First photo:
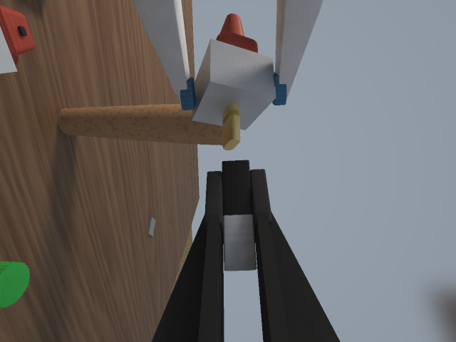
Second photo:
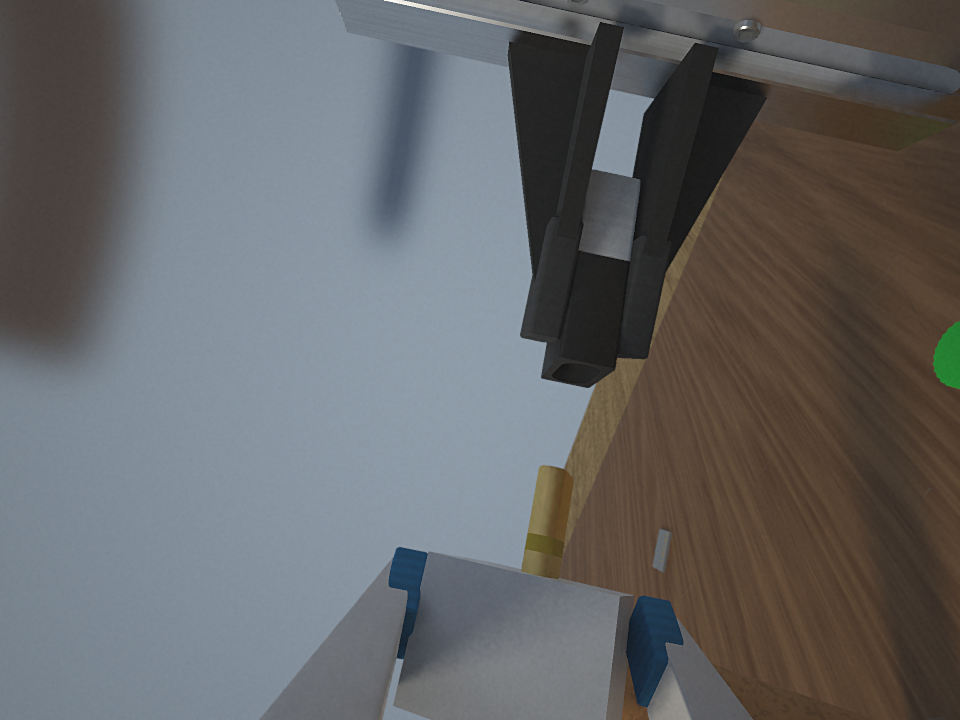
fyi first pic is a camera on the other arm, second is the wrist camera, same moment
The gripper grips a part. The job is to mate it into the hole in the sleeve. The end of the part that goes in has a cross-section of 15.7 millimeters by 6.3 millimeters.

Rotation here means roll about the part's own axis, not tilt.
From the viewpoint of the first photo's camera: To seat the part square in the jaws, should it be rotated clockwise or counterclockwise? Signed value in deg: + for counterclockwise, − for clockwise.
24
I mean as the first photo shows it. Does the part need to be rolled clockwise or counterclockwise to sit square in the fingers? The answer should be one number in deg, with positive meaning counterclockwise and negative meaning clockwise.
24
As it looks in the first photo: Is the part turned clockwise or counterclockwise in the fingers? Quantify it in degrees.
Clockwise, 24°
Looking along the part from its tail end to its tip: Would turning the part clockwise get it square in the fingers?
Yes
